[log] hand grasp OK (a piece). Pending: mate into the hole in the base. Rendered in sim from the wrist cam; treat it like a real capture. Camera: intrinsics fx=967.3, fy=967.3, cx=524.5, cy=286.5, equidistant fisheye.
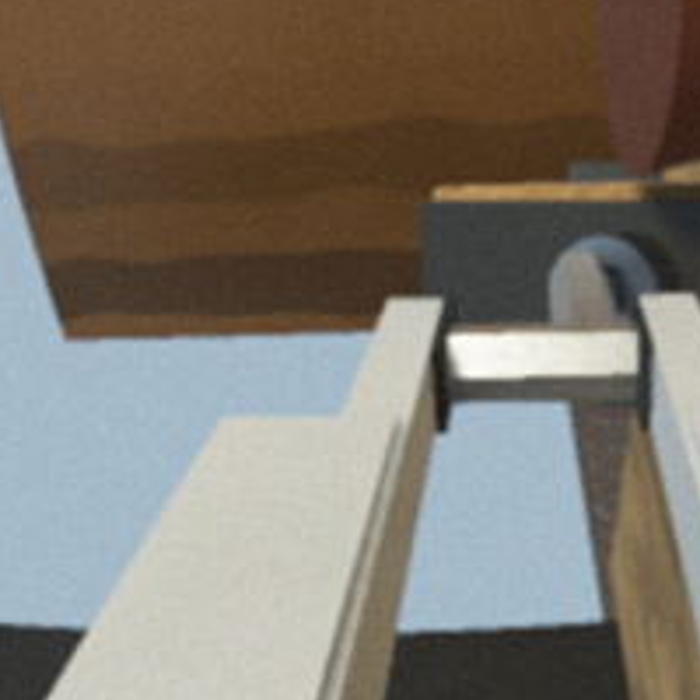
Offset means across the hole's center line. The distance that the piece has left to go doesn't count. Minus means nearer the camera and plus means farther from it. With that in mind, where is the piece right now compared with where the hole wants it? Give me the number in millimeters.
+3 mm
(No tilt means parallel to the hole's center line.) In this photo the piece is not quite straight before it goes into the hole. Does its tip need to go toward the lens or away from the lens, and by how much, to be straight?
Toward the lens, 23°
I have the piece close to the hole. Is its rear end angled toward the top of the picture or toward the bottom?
Bottom
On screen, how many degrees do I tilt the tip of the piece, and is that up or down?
13°, down
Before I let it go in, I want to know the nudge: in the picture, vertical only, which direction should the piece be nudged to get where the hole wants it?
Down
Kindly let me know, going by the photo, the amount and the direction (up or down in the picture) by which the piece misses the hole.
Up, 4 mm
